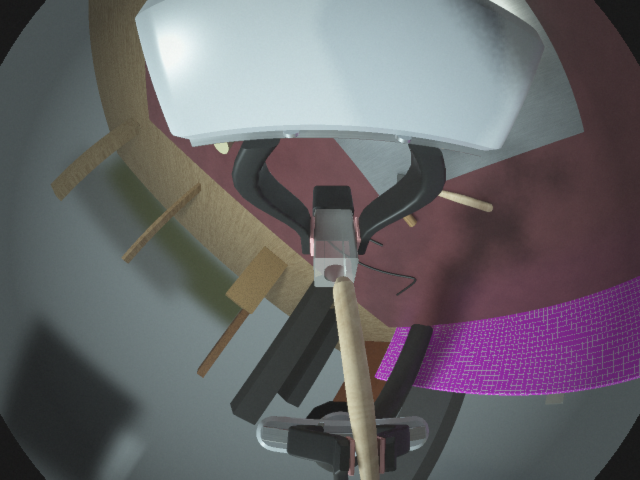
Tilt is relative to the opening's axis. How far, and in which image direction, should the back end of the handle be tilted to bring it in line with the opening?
5.2° to the left
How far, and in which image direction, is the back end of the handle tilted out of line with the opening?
5.2° to the right
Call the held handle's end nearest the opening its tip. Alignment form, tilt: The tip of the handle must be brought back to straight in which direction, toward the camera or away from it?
The tip must be brought back 4.4° away from the camera.
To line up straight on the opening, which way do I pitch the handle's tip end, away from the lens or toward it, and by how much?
Away from the lens, 4.4°
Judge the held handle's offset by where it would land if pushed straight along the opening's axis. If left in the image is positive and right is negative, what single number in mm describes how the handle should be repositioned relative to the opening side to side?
+3.1 mm
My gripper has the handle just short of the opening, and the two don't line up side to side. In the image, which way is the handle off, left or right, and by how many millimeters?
Right, 3.1 mm
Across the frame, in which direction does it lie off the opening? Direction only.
right
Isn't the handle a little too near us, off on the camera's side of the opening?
Yes
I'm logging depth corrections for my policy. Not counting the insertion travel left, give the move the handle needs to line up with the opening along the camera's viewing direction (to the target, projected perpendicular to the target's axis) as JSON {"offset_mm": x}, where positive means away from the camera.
{"offset_mm": 10.3}
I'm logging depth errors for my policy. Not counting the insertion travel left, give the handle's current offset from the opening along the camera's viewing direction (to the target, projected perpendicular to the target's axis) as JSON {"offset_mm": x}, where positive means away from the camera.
{"offset_mm": -10.3}
